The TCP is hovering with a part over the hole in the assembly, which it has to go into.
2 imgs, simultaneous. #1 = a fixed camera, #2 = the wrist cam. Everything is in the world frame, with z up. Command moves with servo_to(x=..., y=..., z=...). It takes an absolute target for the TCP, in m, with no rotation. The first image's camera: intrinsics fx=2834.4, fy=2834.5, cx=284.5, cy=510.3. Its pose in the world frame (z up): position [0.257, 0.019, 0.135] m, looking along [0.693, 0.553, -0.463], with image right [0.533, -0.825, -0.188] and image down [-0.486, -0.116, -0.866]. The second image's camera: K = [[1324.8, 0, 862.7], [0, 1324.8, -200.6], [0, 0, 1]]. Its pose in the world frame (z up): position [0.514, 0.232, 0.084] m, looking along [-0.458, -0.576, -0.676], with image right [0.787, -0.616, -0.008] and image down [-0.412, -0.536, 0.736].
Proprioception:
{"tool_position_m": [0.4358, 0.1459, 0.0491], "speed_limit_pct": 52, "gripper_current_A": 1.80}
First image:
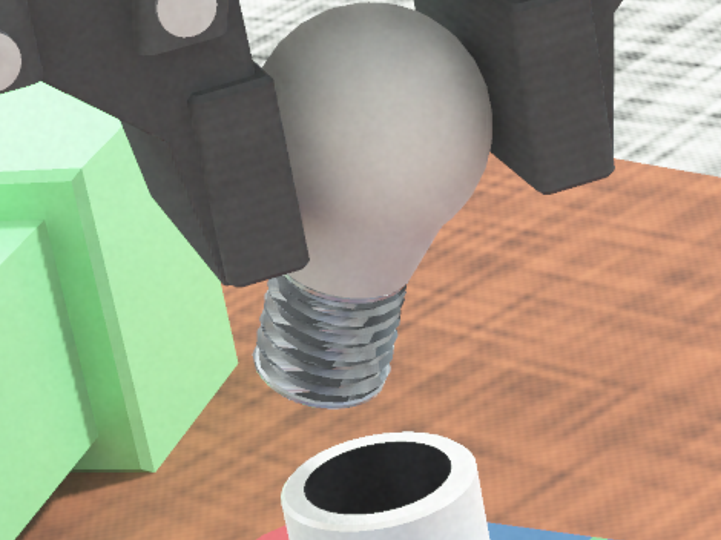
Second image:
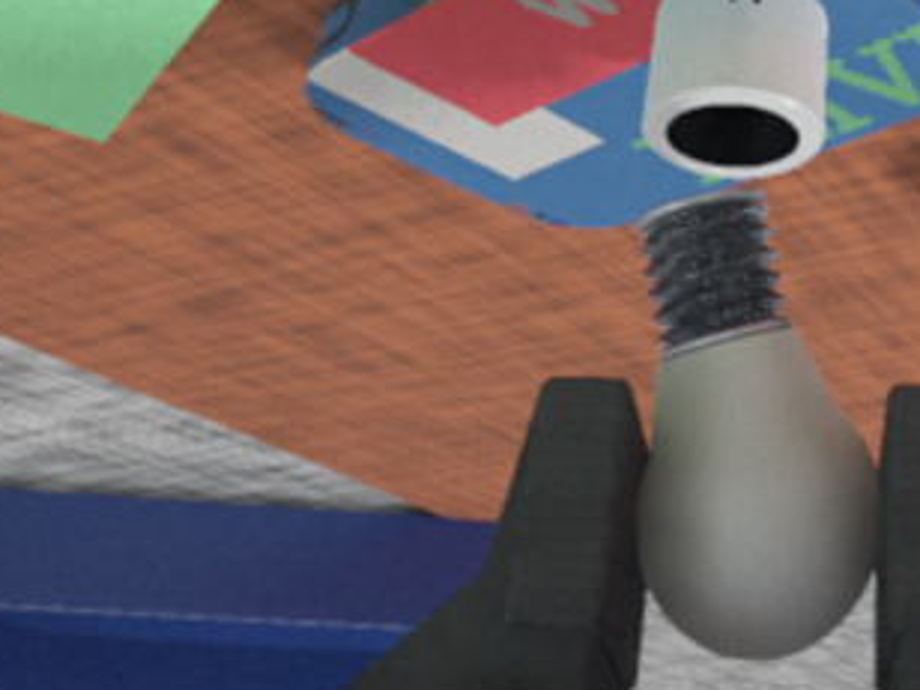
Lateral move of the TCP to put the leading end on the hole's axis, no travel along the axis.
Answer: servo_to(x=0.4344, y=0.1410, z=0.0491)

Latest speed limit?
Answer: 52%
